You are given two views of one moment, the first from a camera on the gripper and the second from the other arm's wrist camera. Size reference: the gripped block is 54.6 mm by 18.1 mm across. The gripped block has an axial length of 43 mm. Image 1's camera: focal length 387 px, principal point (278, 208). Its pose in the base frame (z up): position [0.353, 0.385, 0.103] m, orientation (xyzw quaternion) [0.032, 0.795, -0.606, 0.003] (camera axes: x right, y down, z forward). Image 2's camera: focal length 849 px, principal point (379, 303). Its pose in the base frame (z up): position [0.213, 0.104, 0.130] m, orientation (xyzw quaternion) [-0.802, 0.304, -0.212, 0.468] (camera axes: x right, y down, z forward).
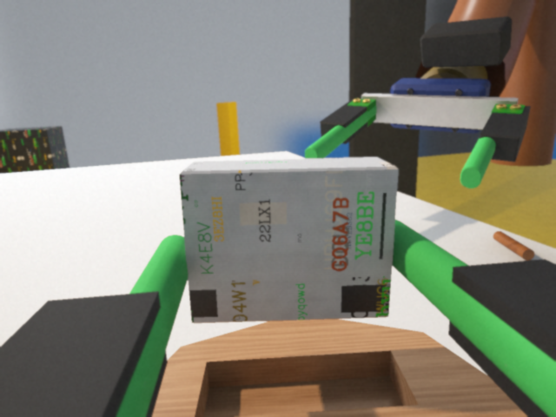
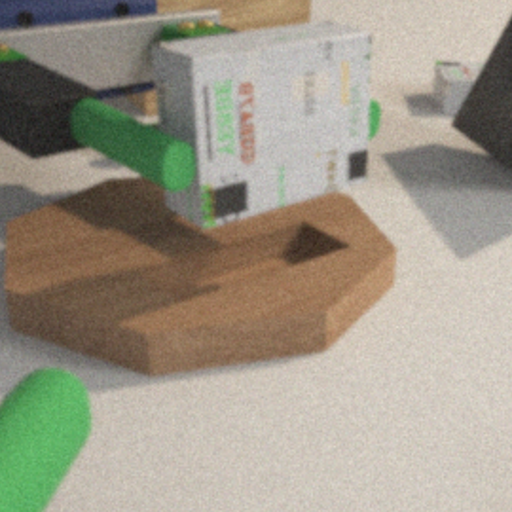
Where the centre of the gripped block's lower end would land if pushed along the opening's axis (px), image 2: (271, 264)
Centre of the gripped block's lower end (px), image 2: (271, 195)
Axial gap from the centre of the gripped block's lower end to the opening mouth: 21.1 mm
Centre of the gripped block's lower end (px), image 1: (288, 305)
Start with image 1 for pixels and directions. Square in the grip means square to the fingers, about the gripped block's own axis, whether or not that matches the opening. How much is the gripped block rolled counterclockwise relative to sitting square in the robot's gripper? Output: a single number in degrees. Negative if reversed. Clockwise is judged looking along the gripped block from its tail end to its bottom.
-4
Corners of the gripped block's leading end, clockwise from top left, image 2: (169, 209), (326, 166), (363, 183), (204, 229)
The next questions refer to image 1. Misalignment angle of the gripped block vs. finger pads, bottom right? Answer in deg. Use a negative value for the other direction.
-1
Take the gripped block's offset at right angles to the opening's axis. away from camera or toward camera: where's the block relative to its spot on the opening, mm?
away from camera, 7.3 mm
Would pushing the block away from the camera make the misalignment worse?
Yes
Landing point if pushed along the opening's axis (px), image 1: (291, 365)
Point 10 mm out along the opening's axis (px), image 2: (247, 226)
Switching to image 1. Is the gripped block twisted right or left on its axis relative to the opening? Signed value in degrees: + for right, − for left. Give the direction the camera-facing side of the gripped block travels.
0
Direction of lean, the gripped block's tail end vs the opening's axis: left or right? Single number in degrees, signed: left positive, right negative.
-1
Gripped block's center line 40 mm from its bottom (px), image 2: (267, 48)
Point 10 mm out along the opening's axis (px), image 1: (301, 352)
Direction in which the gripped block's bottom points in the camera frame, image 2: [-0.04, 0.87, 0.49]
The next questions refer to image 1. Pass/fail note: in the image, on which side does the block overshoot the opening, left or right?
Left
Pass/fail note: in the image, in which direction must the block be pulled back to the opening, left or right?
Right
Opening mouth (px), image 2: (248, 257)
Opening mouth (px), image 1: (302, 381)
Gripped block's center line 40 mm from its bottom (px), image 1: (287, 173)
